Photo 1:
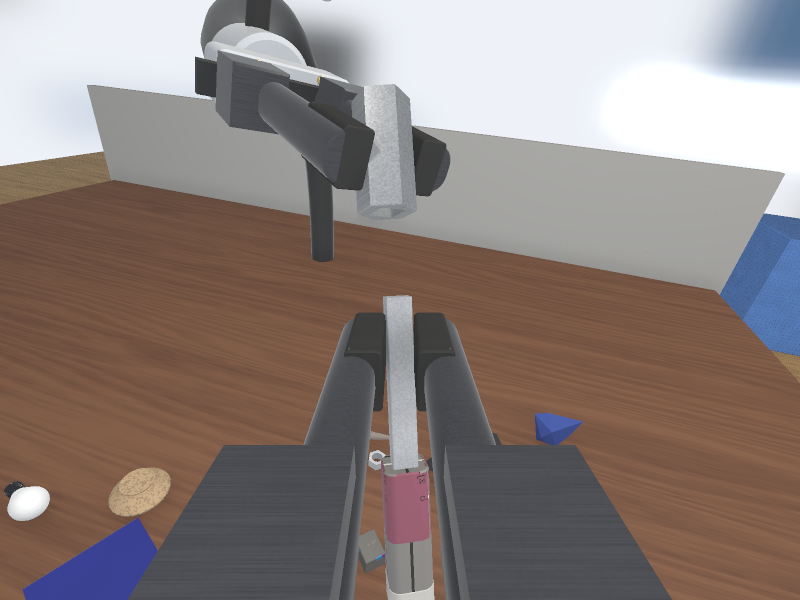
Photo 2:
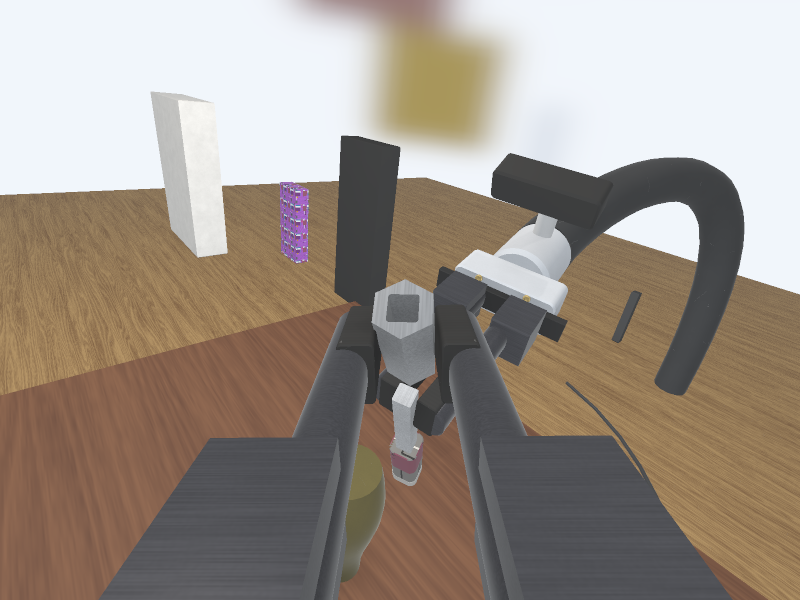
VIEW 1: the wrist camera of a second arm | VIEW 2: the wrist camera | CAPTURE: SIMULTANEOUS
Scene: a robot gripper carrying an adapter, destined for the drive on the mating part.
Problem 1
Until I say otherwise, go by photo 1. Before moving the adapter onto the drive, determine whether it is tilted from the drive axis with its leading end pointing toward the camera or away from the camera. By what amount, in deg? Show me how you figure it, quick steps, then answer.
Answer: Leading end at [387, 212]
30 mm back along its center line: [382, 131]
If it were straight, that would be at [383, 126]
The difference has a component of 4.2 px away from the camera
At about 0.97 px/mm, that's 4.2 / 0.97 = 4.3 mm
Its rear end leans asin(4.3 / 30) = 8° that way, so its leading end points toward the camera
=> Toward, 8 degrees

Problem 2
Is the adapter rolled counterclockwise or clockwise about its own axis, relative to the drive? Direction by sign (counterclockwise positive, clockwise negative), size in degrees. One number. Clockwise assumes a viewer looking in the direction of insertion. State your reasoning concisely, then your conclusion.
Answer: Across its leading end, its midline runs from [363, 210] to [409, 215]
Matched to the drive, that would run from [361, 213] to [412, 212]
So it's rolled about 21° counterclockwise
=> 21

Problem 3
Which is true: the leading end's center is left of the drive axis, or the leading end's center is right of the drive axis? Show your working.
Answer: Leading end at [387, 212], drive at [397, 296]
Gap along the axis ≈ 30.3 mm
Pushed straight on, it lands at [391, 297]
Its miss has a component of 6.0 px left
Scale that way ≈ 2.73 px/mm
Offset = 6.0 / 2.73 = 2.2 mm
=> Left

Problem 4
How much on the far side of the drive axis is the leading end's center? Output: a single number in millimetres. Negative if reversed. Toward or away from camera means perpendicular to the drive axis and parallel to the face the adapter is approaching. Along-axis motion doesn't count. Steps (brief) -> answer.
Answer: Photo 1: leading end at [387, 212], drive at [397, 296]
Photo 2: leading end at [411, 360], drive at [405, 394]
Let g be the gap along the axis, d the offset away from photo 1's camera, and s the offset to the right in photo 1
s ≈ -2.2 mm
In photo 1 it looks 30.1 mm out along the axis: 1.0 g + 0.07 d = 30.1
In photo 2 it looks 13.4 mm out along the axis: 0.43 g - 0.74 d + 0.52 s = 13.4
Solving: g = 30.2 mm, d = -2.1 mm
=> -2.1
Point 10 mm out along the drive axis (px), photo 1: [395, 269]
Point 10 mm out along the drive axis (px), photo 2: [404, 384]
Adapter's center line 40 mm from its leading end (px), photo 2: [403, 310]
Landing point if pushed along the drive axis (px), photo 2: [411, 393]
